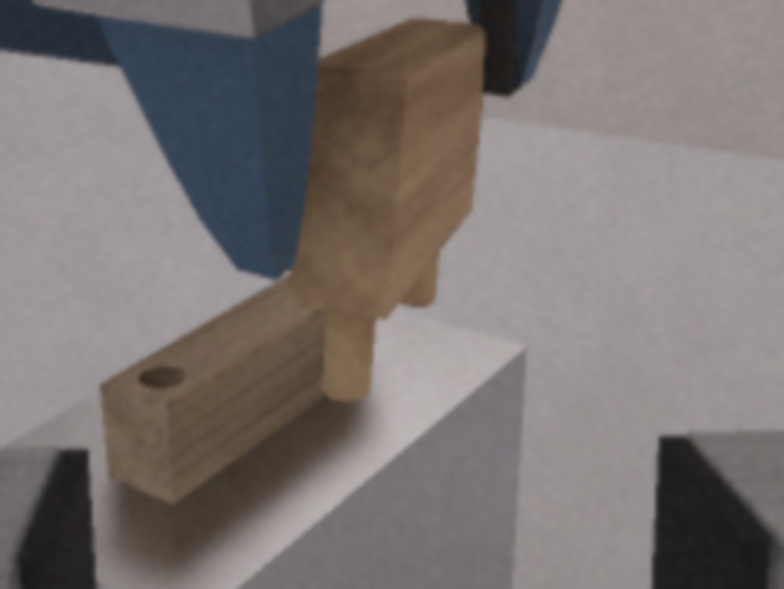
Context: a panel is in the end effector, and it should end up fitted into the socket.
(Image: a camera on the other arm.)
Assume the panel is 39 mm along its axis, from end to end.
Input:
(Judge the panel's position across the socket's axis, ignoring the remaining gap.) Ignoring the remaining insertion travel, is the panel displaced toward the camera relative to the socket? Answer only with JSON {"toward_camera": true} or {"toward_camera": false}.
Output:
{"toward_camera": true}
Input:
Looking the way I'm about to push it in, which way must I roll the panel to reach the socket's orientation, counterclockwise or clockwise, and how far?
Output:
Clockwise, 18°.
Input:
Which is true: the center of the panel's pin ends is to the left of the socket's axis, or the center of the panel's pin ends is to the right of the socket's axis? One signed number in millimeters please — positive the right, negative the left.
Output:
19
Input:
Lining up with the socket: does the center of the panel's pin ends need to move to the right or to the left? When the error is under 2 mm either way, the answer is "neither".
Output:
left
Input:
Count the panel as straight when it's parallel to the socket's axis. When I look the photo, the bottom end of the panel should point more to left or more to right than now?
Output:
right
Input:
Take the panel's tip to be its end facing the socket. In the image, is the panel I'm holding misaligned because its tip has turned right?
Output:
No
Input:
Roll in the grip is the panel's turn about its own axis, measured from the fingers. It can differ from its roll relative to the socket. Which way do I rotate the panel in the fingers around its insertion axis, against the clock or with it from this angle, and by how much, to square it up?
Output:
With the clock, 18°
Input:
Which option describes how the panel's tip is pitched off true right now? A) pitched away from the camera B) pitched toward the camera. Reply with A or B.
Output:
B
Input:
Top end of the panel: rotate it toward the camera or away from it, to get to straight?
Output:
Toward
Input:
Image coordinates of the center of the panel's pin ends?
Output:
[384, 343]
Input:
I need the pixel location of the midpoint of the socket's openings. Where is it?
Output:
[247, 324]
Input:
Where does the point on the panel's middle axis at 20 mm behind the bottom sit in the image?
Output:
[396, 196]
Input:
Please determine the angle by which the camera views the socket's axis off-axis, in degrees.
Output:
64
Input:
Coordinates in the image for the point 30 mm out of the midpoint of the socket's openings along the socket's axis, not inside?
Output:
[239, 123]
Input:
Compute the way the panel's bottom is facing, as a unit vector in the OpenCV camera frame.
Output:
[-0.05, 0.95, 0.31]
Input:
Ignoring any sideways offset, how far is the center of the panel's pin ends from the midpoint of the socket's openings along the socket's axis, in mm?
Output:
4 mm
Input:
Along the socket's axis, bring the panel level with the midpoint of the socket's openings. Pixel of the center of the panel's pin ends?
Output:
[383, 370]
